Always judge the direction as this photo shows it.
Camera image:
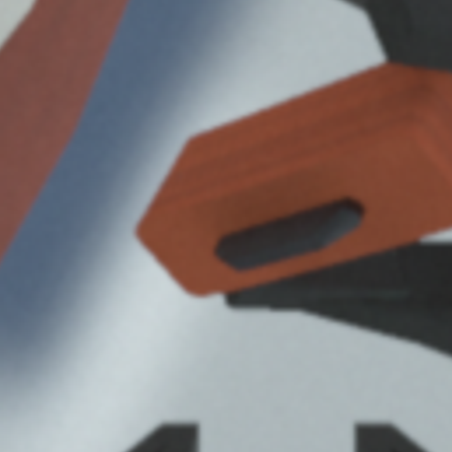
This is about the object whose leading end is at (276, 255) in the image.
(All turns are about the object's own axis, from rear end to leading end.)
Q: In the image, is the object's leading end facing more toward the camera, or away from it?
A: toward
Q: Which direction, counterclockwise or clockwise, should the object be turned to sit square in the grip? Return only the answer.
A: counterclockwise
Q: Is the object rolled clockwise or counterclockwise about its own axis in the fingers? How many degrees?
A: 30 degrees clockwise
